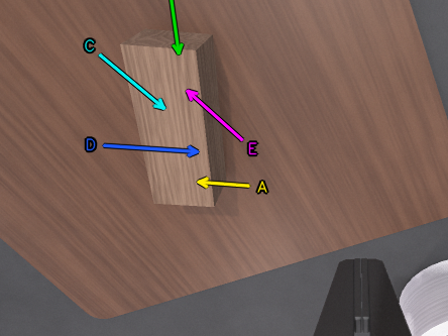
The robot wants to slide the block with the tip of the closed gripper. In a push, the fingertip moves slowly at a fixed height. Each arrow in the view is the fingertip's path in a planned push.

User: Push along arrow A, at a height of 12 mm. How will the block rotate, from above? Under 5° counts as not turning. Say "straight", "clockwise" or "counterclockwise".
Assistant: clockwise

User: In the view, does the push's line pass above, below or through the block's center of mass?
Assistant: Below it

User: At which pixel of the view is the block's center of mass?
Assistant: (181, 123)

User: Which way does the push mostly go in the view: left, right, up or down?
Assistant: left
